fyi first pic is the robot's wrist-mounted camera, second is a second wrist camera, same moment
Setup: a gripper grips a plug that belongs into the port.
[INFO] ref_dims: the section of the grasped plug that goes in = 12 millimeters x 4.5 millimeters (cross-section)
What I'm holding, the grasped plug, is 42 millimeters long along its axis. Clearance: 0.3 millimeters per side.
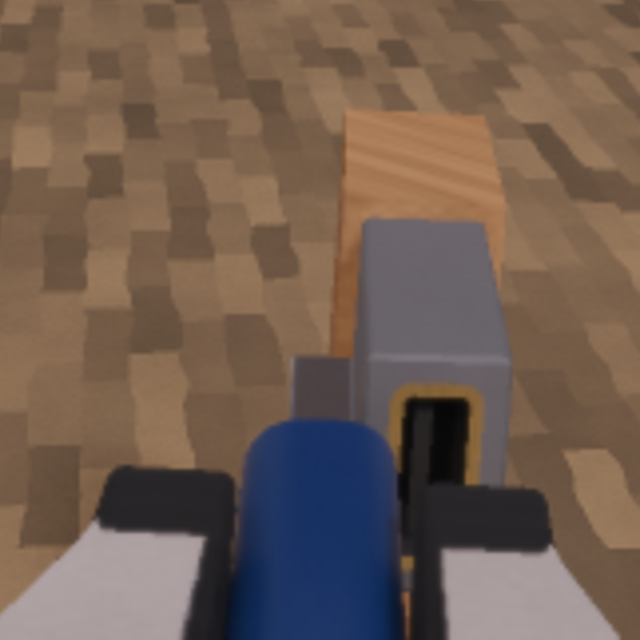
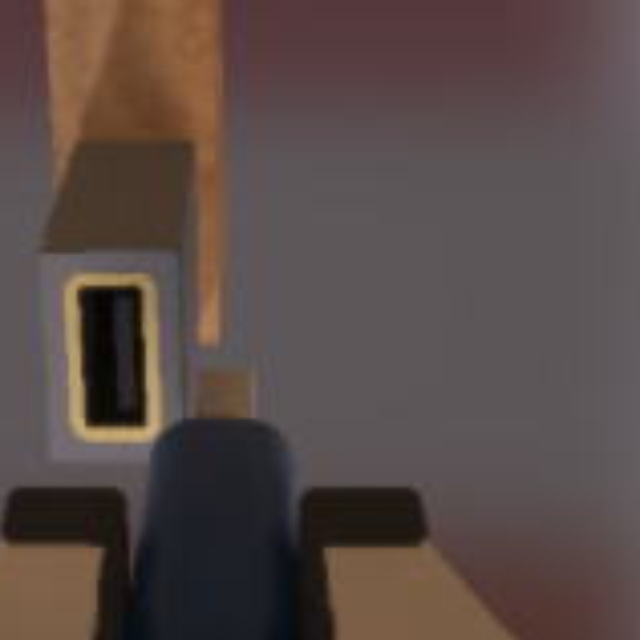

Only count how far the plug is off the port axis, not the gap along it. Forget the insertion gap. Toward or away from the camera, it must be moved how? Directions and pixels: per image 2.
Toward the camera

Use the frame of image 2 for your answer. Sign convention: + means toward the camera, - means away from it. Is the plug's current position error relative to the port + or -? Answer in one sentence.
The error is -.

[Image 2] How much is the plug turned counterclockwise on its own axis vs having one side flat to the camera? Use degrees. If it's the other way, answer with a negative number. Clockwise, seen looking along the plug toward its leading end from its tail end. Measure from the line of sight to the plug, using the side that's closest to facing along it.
3

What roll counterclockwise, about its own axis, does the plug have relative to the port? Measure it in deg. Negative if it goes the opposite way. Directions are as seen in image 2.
-1
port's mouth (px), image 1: [431, 477]
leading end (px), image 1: [317, 433]
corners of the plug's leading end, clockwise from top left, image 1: [292, 353], [354, 356], [341, 512], [280, 509]
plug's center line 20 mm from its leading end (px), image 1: [312, 605]
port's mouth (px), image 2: [113, 358]
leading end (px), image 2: [227, 440]
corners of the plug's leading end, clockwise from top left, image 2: [197, 369], [256, 370], [256, 508], [198, 507]
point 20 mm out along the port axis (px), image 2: [89, 479]
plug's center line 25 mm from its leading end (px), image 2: [216, 610]
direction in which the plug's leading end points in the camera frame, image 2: [0.10, -0.36, 0.93]
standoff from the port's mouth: 4 mm
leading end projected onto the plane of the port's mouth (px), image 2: [228, 417]
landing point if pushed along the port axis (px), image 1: [318, 406]
